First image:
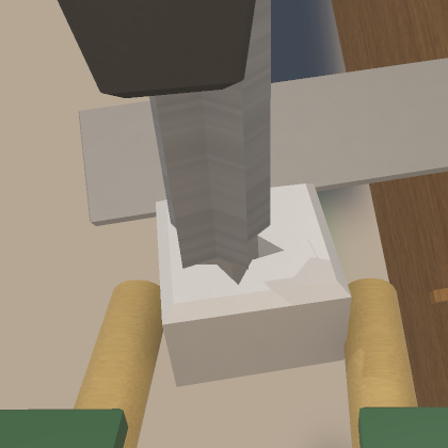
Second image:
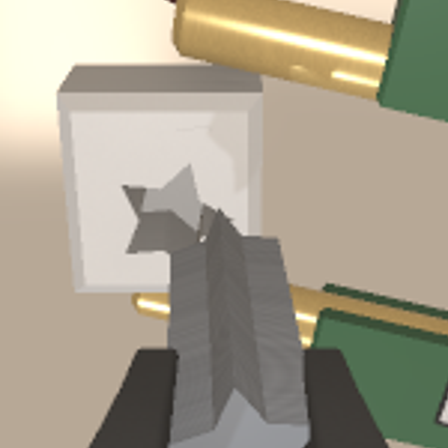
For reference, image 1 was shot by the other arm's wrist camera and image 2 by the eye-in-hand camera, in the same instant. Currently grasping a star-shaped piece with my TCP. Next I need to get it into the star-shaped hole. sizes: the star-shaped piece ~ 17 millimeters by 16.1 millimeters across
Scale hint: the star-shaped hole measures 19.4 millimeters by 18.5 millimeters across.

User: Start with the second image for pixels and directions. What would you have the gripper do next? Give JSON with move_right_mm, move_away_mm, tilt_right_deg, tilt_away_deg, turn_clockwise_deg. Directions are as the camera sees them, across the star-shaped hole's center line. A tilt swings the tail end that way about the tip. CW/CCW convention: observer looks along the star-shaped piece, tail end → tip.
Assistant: {"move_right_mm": -9.3, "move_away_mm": -1.5, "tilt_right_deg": -3, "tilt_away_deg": 1, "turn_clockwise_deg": 25}

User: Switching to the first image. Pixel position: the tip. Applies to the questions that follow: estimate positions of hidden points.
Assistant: [219, 236]

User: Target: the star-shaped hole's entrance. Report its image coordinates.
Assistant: [231, 245]

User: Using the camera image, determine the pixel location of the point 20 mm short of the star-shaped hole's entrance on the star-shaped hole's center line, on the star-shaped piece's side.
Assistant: [224, 162]

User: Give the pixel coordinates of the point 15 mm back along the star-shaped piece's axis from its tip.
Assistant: [213, 168]

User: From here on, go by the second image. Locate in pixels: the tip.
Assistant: [226, 261]

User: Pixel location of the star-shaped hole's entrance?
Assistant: [172, 220]

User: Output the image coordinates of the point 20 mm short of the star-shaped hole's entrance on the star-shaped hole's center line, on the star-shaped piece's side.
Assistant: [165, 267]

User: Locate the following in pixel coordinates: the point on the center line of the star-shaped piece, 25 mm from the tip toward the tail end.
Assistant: [233, 330]

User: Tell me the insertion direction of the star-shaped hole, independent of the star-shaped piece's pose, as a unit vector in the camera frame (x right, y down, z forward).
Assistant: [0.00, -0.52, 0.85]

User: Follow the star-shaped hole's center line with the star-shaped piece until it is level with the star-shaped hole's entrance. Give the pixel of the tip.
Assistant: [227, 234]

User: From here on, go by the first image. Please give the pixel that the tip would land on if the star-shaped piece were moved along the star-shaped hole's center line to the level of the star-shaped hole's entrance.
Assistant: [224, 282]

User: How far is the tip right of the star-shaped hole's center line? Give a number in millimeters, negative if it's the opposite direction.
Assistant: -2

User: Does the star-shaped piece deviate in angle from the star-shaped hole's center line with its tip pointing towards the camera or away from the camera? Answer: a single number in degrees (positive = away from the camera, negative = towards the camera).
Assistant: 3
